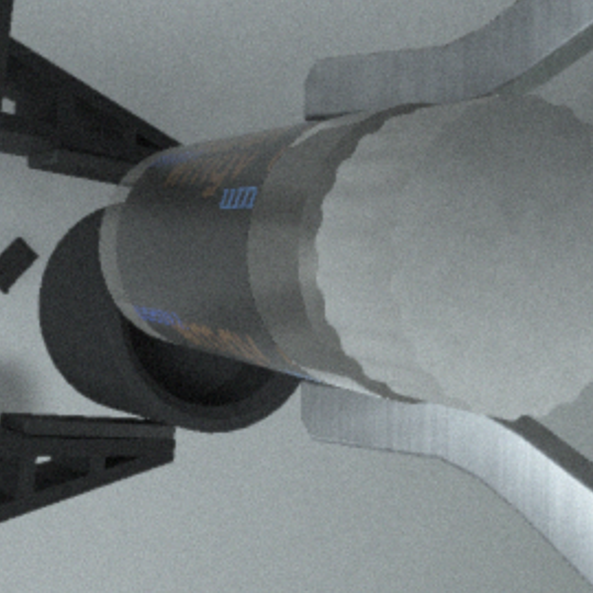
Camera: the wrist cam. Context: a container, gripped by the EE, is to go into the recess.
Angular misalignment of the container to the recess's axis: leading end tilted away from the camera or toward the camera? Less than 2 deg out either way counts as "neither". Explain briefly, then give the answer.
Leading end at (186, 244)
50 mm back along its center line: (366, 251)
If it were straight, that would be at (380, 225)
The difference has a component of 14.5 px toward the camera
At about 6.74 px/mm, that's 14.5 / 6.74 = 2.2 mm
Its tail end leans asin(2.2 / 50) = 3° that way, so its leading end points away from the camera
Final answer: away
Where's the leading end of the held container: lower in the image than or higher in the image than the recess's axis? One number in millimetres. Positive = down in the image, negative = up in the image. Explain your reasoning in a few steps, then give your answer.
Leading end at (186, 244), recess at (221, 308)
Gap along the axis ≈ 1.2 mm
Pushed straight in, it lands at (183, 245)
Its miss has a component of 63.9 px up in the image
Scale that way ≈ 5.92 px/mm
Offset = 63.9 / 5.92 = 10.8 mm
Final answer: -10.8
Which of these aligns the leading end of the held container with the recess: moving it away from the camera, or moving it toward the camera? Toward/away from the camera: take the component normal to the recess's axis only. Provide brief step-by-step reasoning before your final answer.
Leading end at (186, 244), recess at (221, 308)
Gap along the axis ≈ 1.2 mm
Pushed straight in, it lands at (183, 245)
Its miss has a component of 35.2 px toward the camera
Scale that way ≈ 5.2 px/mm
Offset = 35.2 / 5.2 = 6.8 mm
Final answer: away
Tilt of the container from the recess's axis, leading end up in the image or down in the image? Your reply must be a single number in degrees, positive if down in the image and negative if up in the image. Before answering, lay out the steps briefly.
Leading end at (186, 244)
50 mm back along its center line: (366, 251)
If it were straight, that would be at (380, 225)
The difference has a component of 25.2 px down in the image
At about 8.38 px/mm, that's 25.2 / 8.38 = 3.0 mm
Its tail end leans asin(3.0 / 50) = 3° that way, so its leading end points up in the image
Final answer: -3
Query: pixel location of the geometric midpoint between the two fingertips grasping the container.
(312, 249)
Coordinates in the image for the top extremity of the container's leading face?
(186, 159)
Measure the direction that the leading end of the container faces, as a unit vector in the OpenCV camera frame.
[-0.39, -0.01, 0.92]
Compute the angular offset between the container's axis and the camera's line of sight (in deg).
25 deg
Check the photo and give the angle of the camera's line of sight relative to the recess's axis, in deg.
30 deg
